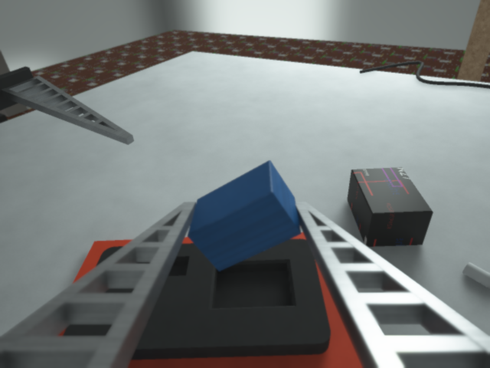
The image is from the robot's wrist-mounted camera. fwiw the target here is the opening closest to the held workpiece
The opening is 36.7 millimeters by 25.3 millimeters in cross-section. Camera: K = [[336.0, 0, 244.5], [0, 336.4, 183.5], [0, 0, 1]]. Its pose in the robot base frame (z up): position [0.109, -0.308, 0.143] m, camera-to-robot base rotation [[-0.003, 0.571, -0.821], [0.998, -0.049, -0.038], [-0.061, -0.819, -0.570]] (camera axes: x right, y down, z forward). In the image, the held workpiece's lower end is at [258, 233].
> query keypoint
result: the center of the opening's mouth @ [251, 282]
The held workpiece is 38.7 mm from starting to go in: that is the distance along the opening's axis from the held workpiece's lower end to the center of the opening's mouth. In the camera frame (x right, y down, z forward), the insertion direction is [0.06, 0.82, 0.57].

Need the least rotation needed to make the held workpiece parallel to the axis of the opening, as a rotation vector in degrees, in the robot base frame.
[-29, 5, 0]
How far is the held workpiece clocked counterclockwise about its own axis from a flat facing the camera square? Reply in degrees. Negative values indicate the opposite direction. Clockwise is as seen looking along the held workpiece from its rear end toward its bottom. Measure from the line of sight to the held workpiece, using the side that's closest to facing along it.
-22
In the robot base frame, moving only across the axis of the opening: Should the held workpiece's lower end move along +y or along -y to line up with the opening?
-y
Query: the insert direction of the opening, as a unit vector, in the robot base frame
[0.00, 0.00, -1.00]
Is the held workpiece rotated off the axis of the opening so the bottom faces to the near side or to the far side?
Near side
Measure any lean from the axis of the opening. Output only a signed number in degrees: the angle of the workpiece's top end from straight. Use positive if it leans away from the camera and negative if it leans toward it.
6
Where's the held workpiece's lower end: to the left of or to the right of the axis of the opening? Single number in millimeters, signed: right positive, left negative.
4.3
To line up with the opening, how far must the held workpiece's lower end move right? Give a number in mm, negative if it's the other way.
-4.3
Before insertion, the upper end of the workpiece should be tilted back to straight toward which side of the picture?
Right
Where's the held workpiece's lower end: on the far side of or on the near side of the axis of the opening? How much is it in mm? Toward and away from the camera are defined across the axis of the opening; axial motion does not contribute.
Near side, 7.6 mm
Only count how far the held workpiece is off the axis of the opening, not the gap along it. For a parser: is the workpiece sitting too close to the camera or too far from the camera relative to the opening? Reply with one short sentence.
It is too close to the camera.
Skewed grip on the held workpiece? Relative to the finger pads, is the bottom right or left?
Right
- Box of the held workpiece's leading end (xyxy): [220, 198, 300, 270]
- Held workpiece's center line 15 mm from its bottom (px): [238, 206]
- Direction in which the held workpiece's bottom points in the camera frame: [0.54, 0.74, 0.41]
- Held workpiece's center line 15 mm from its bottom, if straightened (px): [257, 203]
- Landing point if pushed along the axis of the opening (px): [261, 295]
